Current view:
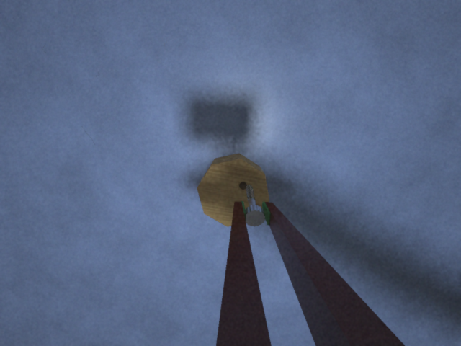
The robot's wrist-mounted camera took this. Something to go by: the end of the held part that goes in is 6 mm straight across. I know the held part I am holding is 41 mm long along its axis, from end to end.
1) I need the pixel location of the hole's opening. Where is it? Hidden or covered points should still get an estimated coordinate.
(243, 186)

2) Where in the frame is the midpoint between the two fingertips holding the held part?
(252, 206)

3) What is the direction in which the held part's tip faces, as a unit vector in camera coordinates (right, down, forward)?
[0.00, -0.45, 0.89]

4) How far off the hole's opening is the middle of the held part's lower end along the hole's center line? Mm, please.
Can't tell exactly at this size: probably 0 to 14 mm. A closer look would settle it.

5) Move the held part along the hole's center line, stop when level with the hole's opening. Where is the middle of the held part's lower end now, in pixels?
(249, 187)

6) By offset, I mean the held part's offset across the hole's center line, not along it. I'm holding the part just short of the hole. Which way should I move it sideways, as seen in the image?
Left.

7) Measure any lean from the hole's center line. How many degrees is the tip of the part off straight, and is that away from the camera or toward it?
11°, toward the camera

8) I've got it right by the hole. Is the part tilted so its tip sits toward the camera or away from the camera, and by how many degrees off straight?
Tip toward the camera, 11°

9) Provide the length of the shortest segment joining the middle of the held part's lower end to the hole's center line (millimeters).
5.4 mm
